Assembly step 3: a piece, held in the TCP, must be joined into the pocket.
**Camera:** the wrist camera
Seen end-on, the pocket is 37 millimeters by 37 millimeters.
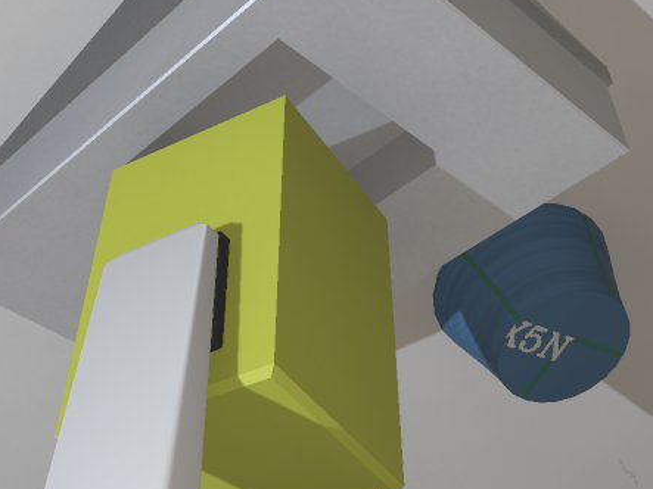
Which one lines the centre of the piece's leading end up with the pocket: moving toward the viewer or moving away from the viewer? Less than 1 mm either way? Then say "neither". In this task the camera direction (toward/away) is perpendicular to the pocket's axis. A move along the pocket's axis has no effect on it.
neither
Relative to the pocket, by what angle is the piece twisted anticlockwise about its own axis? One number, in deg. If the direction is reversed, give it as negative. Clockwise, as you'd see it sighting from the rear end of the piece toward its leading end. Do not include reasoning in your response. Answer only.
-15
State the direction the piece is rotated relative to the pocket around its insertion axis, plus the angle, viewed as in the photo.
clockwise, 15°
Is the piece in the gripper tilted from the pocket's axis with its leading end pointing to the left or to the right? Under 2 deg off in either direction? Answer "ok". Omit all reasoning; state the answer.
ok
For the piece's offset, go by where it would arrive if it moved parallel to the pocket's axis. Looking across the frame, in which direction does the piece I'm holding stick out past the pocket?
To the left.
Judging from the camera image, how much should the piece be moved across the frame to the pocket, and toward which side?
4.9 mm toward the right
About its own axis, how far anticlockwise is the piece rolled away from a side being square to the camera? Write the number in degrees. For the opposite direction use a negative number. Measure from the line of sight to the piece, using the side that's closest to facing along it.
35
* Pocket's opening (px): x=284, y=161
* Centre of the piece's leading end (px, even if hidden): x=252, y=190
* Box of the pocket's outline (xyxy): [125, 38, 444, 262]
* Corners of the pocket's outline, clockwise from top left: x=125, y=164, x=278, y=38, x=444, y=158, x=289, y=262
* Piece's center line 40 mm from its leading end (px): x=236, y=426
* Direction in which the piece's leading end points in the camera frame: [0.02, -0.62, 0.79]
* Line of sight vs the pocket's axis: 46 deg
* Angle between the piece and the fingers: 1 deg
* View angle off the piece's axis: 48 deg
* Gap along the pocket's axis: 6.7 mm
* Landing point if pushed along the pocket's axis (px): x=254, y=159
